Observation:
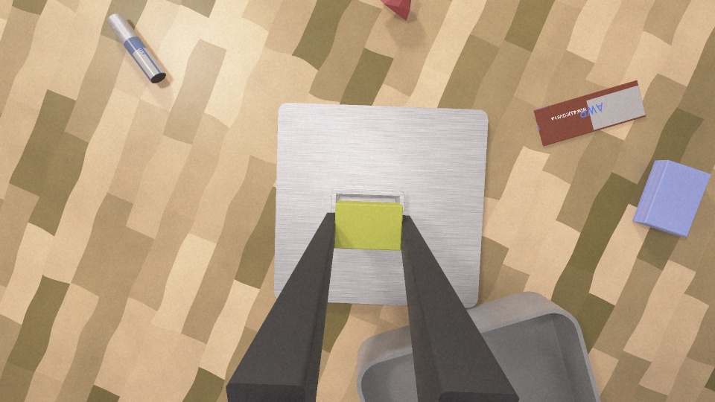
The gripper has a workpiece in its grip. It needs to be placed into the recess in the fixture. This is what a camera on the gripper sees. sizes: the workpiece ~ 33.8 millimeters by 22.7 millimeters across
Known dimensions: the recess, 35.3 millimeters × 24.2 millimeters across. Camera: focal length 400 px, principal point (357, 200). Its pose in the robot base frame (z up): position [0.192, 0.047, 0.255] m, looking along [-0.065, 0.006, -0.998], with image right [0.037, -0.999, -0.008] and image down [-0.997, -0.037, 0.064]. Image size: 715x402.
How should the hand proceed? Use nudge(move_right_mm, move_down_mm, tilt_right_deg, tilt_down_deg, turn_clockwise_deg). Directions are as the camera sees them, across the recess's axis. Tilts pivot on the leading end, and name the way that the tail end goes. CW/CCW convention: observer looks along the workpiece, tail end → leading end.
nudge(0.0, -0.1, 0, 0, 0)

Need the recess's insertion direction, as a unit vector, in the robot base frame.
[0.00, 0.00, -1.00]

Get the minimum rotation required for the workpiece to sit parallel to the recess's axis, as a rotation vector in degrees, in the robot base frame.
[0, 0, 0]

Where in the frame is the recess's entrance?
(367, 217)

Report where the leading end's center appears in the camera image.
(367, 221)

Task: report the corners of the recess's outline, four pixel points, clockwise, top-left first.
(339, 196), (396, 199), (395, 238), (337, 236)

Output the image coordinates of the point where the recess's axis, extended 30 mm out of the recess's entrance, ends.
(367, 223)

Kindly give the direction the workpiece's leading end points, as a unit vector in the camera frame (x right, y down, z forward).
[0.01, -0.06, 1.00]

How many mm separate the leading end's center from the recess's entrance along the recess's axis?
Hard to tell from nearly end-on: about 16 to 42 mm. A side view would help.

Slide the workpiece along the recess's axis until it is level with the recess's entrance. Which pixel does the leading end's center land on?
(367, 217)

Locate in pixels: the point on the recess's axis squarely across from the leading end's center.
(367, 221)
